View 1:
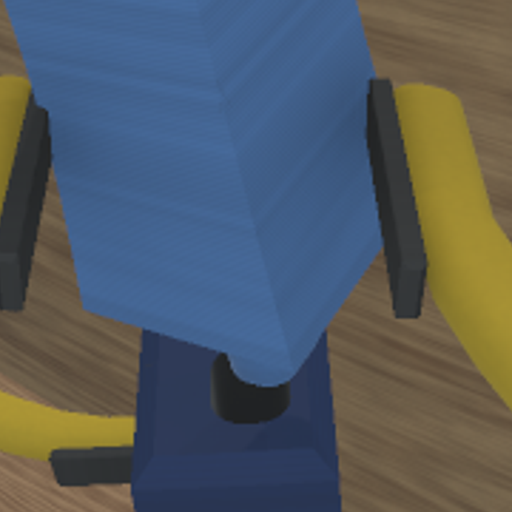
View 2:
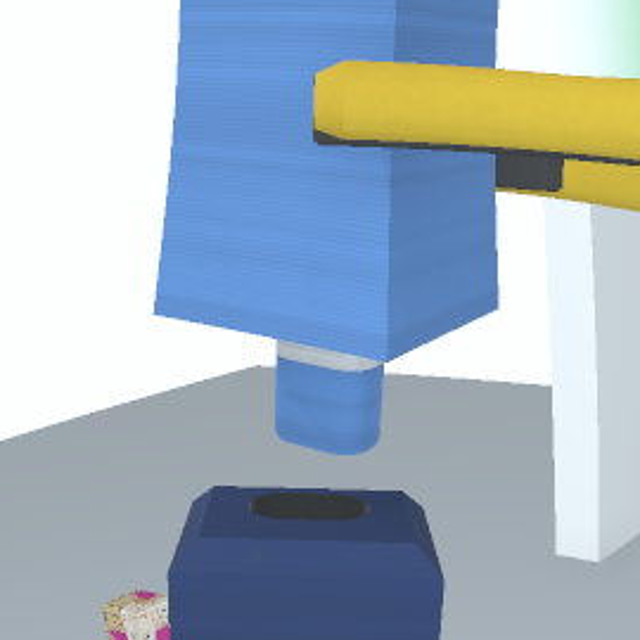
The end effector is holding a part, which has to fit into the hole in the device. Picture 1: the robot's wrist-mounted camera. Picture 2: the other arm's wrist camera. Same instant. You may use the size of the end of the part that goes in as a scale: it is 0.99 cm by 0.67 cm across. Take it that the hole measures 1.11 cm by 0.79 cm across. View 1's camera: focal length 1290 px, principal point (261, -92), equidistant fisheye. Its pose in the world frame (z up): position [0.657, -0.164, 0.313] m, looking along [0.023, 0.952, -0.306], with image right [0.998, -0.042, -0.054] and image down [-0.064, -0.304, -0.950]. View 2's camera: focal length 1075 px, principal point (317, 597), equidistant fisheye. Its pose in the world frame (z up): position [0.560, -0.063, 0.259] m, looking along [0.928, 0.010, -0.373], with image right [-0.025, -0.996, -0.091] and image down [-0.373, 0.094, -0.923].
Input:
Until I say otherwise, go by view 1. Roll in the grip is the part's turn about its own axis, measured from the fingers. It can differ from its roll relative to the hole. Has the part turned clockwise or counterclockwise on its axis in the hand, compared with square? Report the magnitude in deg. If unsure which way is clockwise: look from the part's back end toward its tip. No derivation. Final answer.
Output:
Clockwise, 32°
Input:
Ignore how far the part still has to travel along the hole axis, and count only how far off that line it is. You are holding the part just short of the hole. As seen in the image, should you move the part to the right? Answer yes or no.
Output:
No
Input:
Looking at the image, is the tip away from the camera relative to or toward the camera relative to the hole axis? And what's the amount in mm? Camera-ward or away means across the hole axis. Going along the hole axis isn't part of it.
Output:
Toward, 1.6 mm
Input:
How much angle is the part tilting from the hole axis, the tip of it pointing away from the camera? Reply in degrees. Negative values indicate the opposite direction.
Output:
0
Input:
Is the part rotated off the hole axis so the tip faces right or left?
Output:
Right
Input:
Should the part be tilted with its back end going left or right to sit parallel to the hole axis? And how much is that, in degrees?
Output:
Right, 7°
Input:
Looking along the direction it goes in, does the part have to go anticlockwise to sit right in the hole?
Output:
Yes
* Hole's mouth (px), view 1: (250, 383)
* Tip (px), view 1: (277, 350)
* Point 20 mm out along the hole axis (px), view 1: (234, 231)
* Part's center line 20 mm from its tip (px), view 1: (235, 191)
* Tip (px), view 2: (326, 437)
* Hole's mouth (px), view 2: (308, 506)
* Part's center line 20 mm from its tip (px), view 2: (335, 228)
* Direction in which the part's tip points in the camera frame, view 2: [-0.03, 0.86, 0.50]
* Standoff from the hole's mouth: 5.9 mm
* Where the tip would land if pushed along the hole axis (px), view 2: (324, 496)
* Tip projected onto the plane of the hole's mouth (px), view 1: (281, 392)
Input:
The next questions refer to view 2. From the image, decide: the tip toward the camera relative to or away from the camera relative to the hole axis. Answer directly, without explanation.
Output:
Away
